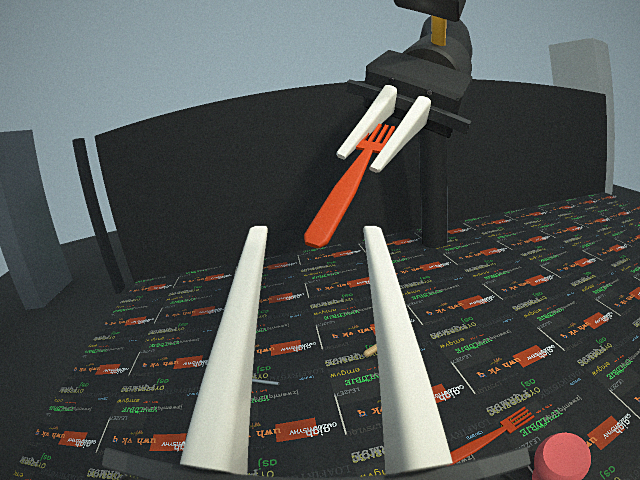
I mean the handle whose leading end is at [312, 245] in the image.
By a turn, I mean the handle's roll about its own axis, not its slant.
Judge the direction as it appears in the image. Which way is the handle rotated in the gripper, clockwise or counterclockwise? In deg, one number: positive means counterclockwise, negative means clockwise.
7

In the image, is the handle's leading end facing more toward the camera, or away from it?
Toward

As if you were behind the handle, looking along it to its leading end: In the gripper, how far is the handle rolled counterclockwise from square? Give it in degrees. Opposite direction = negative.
-7
